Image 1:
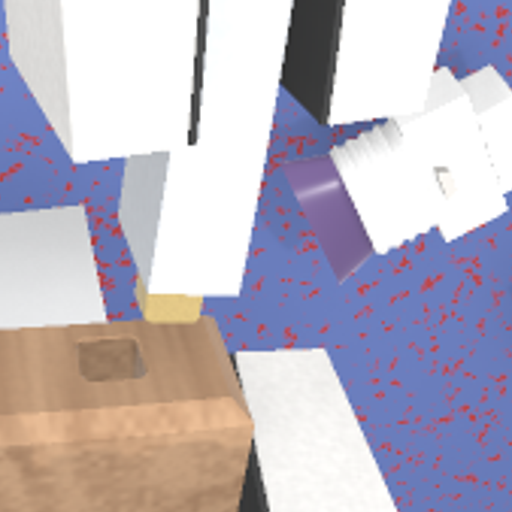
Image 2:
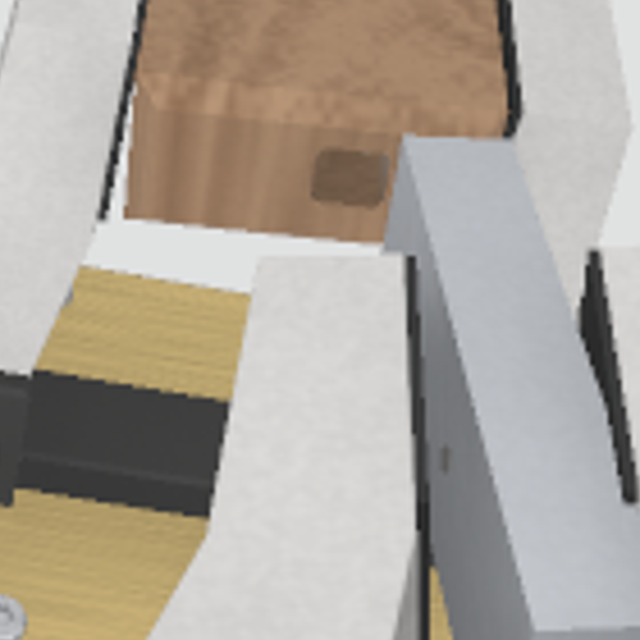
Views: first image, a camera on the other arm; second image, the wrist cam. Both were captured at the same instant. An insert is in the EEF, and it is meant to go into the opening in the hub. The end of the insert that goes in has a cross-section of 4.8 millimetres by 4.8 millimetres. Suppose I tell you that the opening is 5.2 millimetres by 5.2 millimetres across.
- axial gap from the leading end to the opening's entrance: 2.2 mm
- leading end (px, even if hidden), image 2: [430, 173]
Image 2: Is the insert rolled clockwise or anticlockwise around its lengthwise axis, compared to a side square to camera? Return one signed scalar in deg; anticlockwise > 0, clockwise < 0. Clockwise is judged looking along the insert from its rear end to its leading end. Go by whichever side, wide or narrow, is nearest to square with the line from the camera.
-21
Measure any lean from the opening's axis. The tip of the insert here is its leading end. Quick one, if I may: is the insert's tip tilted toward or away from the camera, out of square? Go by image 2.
Away
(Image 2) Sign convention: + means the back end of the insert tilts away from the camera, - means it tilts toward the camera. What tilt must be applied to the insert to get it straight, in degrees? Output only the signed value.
+5
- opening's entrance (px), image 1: [110, 357]
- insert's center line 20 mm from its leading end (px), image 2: [481, 359]
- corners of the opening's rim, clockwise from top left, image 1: [74, 340], [135, 335], [147, 375], [84, 380]
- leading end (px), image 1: [166, 308]
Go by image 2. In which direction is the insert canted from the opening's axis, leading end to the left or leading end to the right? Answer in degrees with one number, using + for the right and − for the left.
-7
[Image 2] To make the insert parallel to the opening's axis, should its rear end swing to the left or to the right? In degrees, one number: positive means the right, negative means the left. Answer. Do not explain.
-7
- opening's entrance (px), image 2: [350, 180]
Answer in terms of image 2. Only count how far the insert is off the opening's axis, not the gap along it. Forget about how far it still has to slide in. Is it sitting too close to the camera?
Yes
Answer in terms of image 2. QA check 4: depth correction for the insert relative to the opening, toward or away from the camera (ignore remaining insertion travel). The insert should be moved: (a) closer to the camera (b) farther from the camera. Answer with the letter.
b
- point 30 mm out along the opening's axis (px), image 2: [355, 508]
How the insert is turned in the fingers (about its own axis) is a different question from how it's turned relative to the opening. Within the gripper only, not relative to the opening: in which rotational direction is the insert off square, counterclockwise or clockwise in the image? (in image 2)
Clockwise
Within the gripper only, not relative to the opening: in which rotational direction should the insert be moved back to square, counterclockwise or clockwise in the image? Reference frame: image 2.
Counterclockwise
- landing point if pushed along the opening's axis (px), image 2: [429, 153]
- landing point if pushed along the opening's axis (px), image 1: [164, 328]
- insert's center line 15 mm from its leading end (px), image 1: [193, 143]
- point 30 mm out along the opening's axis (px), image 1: [131, 21]
